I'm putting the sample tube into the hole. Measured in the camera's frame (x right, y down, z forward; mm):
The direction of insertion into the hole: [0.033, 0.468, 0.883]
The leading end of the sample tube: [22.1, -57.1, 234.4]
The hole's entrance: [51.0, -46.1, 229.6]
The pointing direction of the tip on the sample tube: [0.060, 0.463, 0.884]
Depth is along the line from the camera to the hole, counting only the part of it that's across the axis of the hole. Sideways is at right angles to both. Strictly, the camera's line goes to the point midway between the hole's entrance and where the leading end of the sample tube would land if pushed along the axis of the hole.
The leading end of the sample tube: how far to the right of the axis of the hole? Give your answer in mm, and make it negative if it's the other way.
-30.6
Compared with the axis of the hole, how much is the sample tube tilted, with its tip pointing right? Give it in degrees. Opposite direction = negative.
1
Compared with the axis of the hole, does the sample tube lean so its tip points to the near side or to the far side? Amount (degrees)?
far side, 1°
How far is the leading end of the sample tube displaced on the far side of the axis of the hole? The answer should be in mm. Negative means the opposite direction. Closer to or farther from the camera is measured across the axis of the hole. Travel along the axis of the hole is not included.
6.1
